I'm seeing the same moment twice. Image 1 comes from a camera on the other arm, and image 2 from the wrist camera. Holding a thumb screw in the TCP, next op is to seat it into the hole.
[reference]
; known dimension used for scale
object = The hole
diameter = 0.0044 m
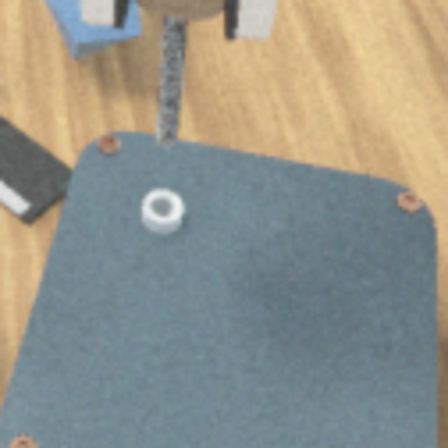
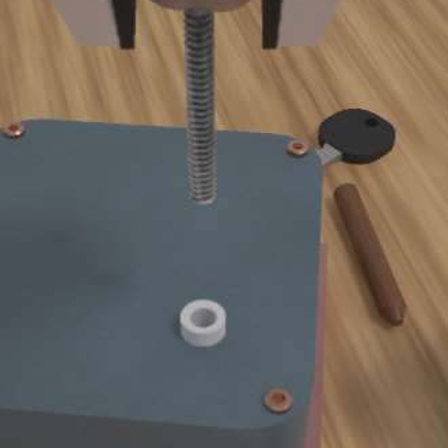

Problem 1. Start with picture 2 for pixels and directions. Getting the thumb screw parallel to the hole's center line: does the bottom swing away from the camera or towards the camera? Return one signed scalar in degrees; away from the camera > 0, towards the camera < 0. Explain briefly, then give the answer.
Bottom at (202, 197)
30 mm back along its center line: (198, 9)
If it were straight, that would be at (198, 9)
The difference has a component of 0.0 px towards the camera
At about 4.22 px/mm, that's 0.0 / 4.22 = 0.0 mm
Its tail end leans asin(0.0 / 30) = 0° that way
Answer: 0
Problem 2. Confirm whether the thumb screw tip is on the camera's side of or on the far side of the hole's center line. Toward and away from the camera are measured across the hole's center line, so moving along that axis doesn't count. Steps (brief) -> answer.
Picture 2: bottom at (202, 197), hole at (203, 316)
Picture 1: bottom at (166, 139), hole at (162, 206)
Let g be the gap along the axis, d the offset away from picture 2's camera, and s the offset to the right in picture 2
s ≈ 0.3 mm
In picture 2 it looks 17.8 mm out along the axis: 0.67 g + 0.75 d = 17.8
In picture 1 it looks 11.3 mm out along the axis: 0.61 g - 0.79 d - 0.01 s = 11.3
Solving: g = 22.8 mm, d = 3.3 mm
Answer: Far side
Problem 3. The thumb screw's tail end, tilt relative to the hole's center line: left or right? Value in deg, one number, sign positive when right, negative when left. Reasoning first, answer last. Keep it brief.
Bottom at (202, 197)
30 mm back along its center line: (198, 9)
If it were straight, that would be at (198, 9)
The difference has a component of 0.0 px right
At about 8.13 px/mm, that's 0.0 / 8.13 = 0.0 mm
Its tail end leans asin(0.0 / 30) = 0° that way
Answer: 0
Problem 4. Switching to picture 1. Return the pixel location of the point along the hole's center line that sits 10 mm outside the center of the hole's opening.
(165, 172)
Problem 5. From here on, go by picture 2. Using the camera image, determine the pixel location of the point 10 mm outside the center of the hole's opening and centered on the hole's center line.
(202, 274)
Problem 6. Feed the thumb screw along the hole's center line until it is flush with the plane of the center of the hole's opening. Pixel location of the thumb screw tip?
(204, 301)
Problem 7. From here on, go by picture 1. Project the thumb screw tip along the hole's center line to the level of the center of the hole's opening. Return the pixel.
(160, 220)
